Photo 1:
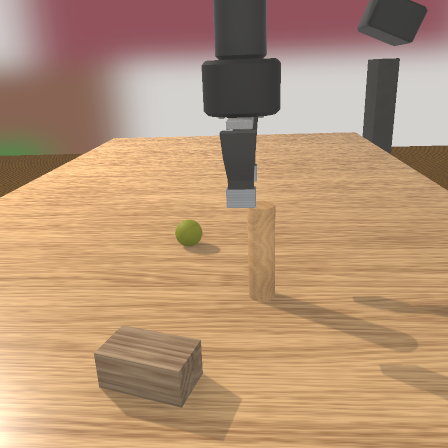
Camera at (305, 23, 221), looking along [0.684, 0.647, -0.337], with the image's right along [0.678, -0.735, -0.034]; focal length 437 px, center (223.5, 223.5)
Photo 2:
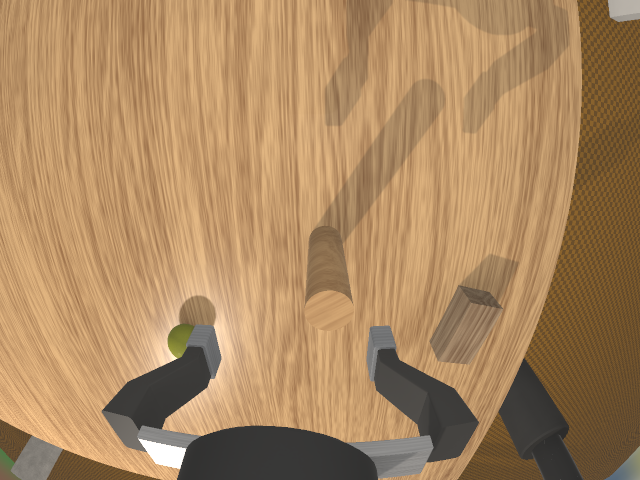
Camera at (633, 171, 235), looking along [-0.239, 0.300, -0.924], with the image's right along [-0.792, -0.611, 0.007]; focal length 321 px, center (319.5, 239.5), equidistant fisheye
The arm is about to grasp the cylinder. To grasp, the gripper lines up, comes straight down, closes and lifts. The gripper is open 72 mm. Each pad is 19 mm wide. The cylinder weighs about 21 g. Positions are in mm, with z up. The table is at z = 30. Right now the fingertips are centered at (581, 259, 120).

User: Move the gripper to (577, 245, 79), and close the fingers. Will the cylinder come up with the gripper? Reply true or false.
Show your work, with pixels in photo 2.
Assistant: Open fingertips: (254, 285) and (380, 284)
Their height above the table: 49 mm
Way in: clear.
The fingers overlap it by 34 mm from their tips.
Width at the pads: 23 mm
Once gripped, the pads press on it head-on.
Weight: about 21 g
Center of mass: (326, 269), 5 mm horizontally from the middle of where it's gripped
The pads can hold that.
Answer: true

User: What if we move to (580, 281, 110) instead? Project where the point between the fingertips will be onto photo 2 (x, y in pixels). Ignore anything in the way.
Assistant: (269, 356)

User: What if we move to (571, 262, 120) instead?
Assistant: (304, 356)
